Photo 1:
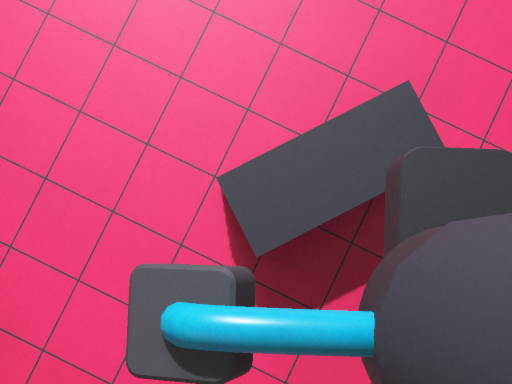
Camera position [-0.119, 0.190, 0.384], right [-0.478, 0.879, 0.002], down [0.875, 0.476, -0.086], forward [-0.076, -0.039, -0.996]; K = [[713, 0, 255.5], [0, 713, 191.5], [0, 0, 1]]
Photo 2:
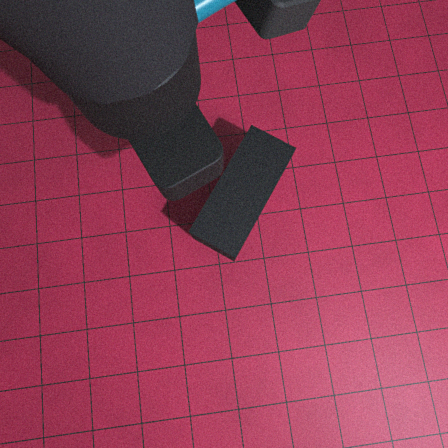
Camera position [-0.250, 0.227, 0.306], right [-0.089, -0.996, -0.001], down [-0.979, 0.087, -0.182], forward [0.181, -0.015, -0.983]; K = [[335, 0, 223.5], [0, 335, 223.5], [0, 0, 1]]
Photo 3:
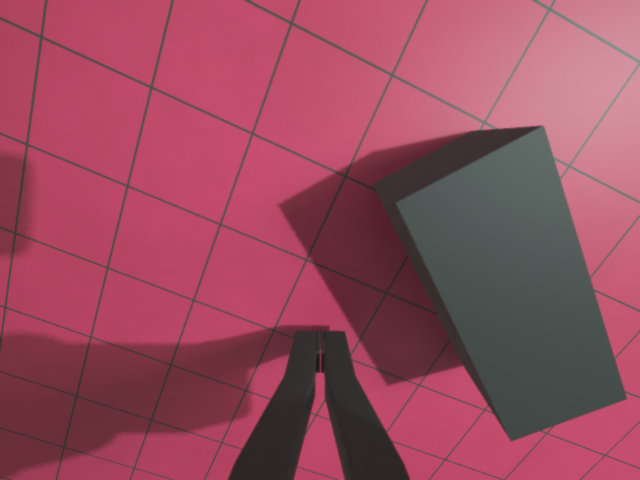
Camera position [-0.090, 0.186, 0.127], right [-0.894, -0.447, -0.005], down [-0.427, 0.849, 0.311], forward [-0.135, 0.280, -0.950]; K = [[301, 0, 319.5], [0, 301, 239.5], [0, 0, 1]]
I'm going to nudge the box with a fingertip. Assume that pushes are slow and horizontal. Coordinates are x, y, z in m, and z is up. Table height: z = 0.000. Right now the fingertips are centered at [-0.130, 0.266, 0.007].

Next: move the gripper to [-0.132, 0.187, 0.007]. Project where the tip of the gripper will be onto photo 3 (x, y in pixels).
[413, 194]

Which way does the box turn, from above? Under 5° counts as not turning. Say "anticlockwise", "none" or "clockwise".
clockwise
